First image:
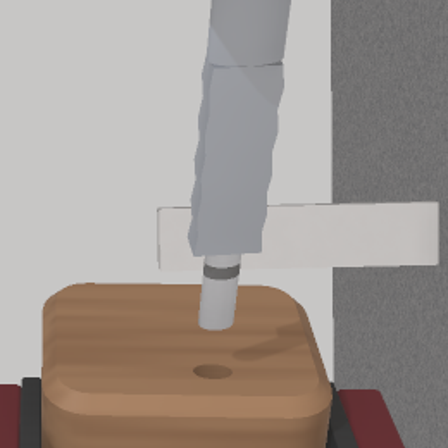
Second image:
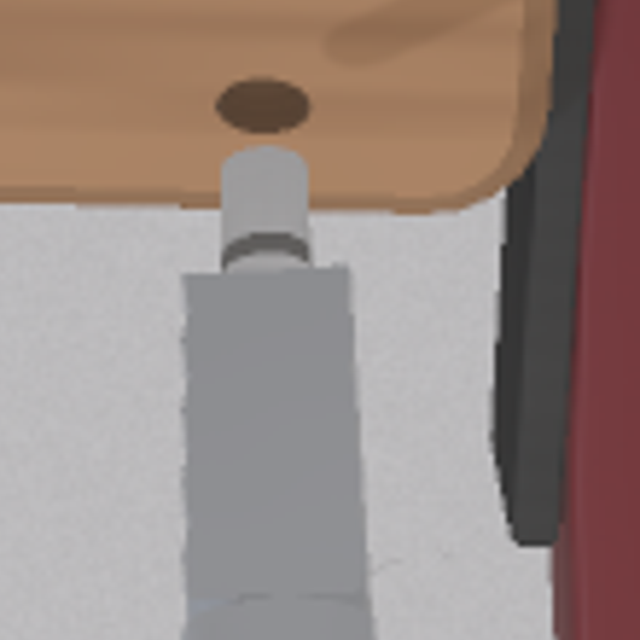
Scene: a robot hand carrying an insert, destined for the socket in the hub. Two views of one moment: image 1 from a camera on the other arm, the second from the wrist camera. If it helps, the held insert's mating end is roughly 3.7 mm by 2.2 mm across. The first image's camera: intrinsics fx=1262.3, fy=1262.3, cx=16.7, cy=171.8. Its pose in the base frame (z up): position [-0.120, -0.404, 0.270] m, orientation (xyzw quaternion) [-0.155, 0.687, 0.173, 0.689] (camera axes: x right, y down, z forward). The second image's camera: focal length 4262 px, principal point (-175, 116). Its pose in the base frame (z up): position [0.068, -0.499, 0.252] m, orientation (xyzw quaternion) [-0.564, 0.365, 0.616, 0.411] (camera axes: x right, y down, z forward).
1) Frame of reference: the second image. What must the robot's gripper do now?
Swing the insert's back end 8° closer to the camera, pivoting on its leading end. Turn it 6° clockwise, as seen from its back end. Then push it straight in.

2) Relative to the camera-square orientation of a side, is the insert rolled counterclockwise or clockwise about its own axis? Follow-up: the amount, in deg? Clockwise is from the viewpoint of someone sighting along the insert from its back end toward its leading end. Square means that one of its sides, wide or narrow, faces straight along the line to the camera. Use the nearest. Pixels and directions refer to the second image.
2° counterclockwise
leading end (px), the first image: (215, 323)
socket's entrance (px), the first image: (212, 371)
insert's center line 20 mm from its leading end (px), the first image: (232, 168)
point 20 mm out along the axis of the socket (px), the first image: (226, 208)
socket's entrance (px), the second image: (263, 106)
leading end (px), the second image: (263, 166)
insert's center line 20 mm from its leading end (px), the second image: (272, 435)
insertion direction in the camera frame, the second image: [0.07, -0.40, 0.92]
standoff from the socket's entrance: 6.3 mm
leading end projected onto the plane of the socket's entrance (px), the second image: (259, 109)
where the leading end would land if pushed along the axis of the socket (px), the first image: (211, 372)
